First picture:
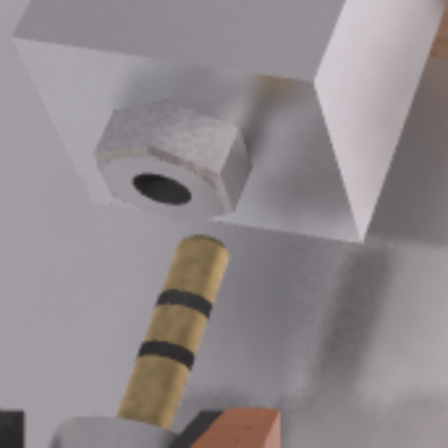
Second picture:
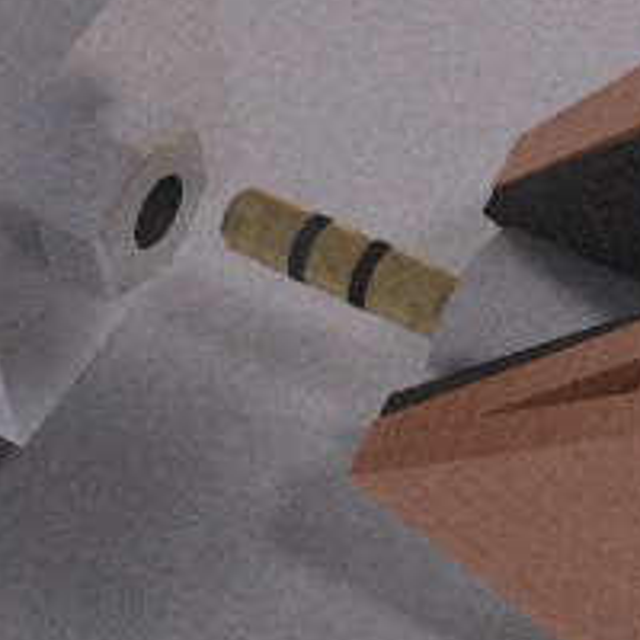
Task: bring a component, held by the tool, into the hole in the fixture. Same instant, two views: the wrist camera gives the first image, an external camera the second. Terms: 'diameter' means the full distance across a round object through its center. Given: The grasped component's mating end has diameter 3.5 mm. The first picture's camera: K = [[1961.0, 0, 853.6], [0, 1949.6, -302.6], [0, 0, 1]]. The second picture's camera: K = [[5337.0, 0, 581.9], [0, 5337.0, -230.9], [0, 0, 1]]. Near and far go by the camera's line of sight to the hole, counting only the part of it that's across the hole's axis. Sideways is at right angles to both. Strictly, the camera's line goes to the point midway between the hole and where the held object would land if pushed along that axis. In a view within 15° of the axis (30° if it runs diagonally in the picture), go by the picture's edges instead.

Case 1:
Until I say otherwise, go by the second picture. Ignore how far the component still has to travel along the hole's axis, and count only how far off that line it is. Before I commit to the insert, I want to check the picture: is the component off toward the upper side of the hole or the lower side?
It's off toward the upper side in the picture.
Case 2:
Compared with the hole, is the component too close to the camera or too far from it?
Too far
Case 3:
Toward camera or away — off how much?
4 mm away from the camera.
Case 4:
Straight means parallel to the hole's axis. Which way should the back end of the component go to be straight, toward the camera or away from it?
Toward the camera, by 3°.
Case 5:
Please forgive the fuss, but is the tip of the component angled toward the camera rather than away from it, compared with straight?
Yes
